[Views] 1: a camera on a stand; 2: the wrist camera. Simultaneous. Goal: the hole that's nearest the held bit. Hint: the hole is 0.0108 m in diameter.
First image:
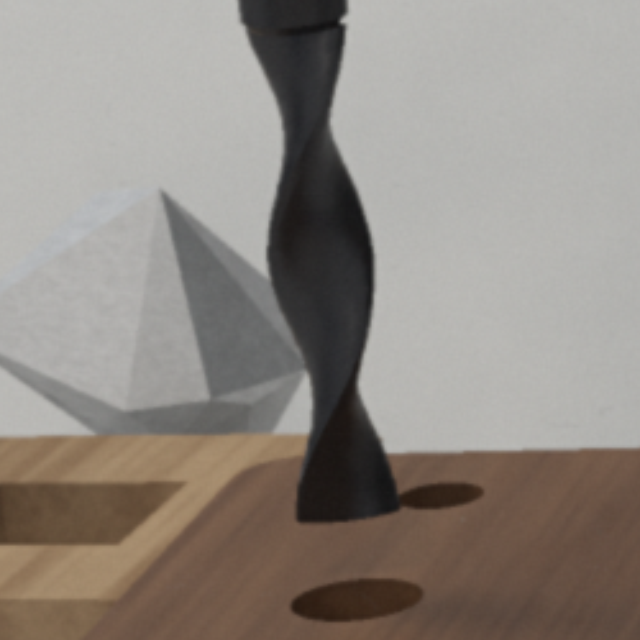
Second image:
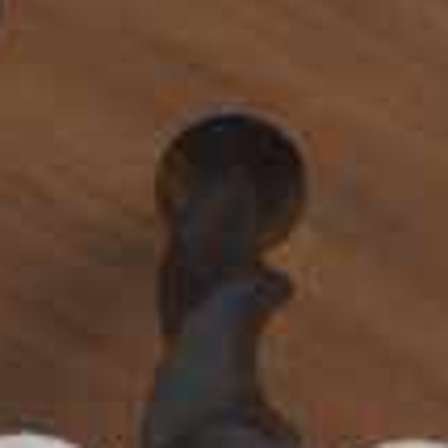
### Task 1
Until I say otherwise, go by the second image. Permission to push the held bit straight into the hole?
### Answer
Yes. It's lined up and straight, so push it straight in.
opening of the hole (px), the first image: [356, 599]
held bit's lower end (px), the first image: [348, 514]
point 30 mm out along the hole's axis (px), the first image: [317, 237]
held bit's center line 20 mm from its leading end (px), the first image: [322, 272]
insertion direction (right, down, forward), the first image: [0.09, 0.96, 0.28]
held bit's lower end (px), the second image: [227, 223]
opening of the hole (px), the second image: [231, 188]
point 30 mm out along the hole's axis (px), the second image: [226, 360]
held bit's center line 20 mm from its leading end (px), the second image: [224, 341]
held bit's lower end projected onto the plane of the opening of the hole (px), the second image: [228, 188]
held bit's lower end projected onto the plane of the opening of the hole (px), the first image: [357, 600]
